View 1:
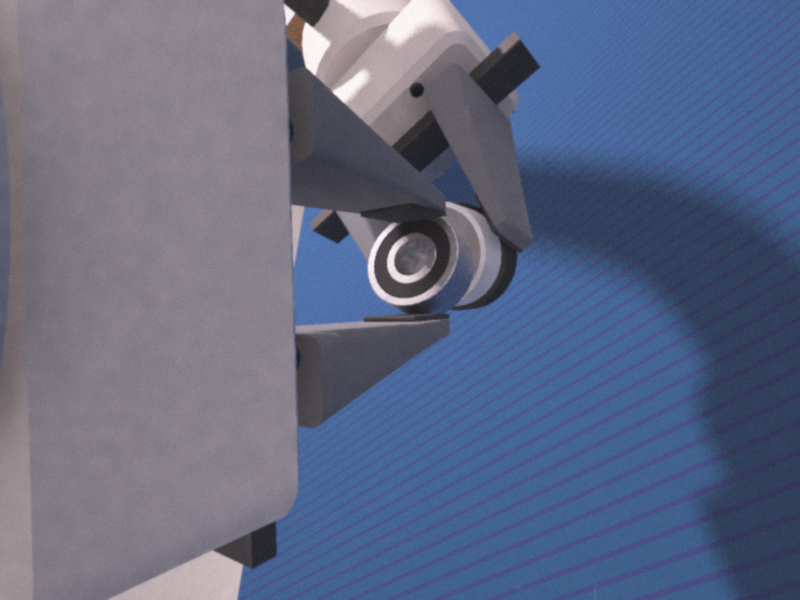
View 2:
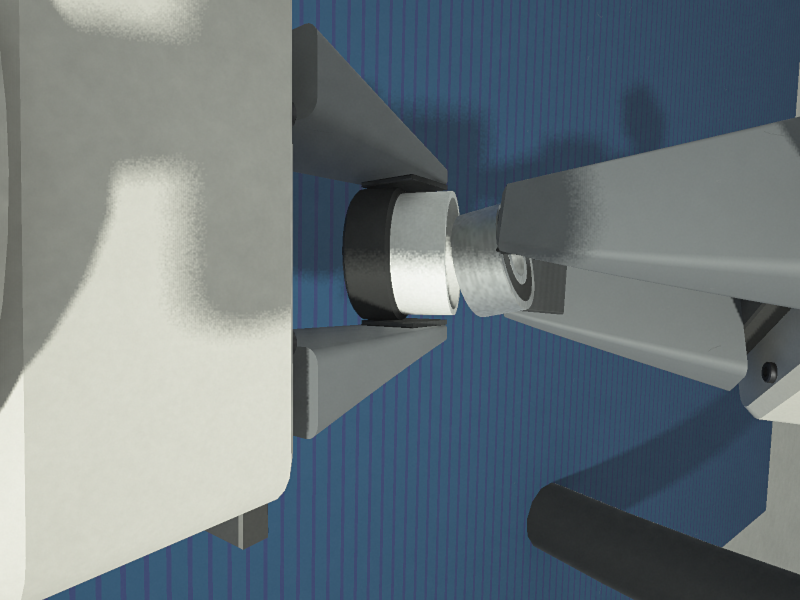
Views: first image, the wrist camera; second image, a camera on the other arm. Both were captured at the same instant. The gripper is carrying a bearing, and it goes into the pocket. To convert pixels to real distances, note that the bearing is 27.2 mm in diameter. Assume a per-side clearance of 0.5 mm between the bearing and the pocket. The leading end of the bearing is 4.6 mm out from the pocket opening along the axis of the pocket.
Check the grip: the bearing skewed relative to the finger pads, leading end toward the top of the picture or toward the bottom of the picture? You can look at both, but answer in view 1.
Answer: down
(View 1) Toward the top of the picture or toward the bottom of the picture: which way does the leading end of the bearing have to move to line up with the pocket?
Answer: up
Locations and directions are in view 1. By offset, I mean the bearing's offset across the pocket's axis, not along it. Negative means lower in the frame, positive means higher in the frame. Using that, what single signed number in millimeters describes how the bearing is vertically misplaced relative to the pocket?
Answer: -5.6 mm
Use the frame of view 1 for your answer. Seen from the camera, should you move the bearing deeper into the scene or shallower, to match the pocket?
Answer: Deeper
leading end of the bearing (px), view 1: x=429, y=273
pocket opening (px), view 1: x=435, y=254
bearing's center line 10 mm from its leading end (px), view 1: x=413, y=259
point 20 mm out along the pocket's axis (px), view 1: x=400, y=249
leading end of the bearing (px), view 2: x=474, y=265
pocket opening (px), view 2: x=454, y=253
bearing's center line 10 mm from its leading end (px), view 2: x=510, y=257
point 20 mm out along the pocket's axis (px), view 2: x=535, y=252
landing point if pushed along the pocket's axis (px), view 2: x=456, y=265
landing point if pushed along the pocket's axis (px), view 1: x=436, y=273
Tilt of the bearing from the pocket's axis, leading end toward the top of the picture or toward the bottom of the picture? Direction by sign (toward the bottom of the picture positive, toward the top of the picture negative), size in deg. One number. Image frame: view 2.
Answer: 12
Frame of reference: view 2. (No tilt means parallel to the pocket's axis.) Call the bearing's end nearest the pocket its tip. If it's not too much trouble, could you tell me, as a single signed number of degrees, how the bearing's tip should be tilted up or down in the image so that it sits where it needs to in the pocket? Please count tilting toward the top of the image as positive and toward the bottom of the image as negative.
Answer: +12°
